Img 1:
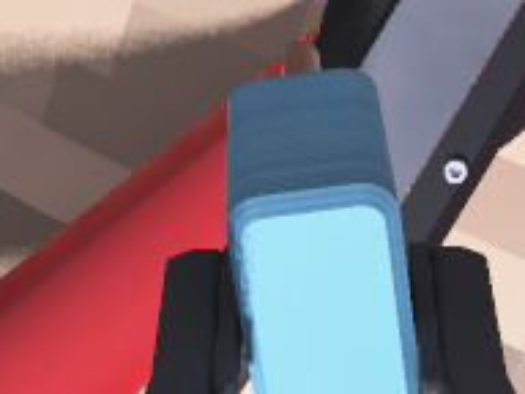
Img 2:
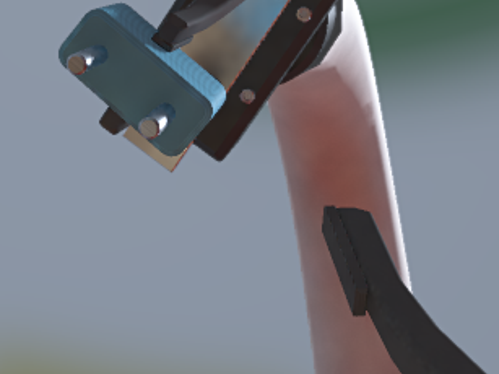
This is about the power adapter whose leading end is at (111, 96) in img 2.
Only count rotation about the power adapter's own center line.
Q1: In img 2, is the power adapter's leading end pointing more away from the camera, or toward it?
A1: toward
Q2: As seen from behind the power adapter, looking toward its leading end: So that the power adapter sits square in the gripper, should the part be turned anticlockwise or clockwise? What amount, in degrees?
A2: clockwise, 6°
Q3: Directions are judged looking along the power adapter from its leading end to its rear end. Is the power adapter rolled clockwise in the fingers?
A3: yes
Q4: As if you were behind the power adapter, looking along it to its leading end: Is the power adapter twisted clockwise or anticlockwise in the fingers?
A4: anticlockwise
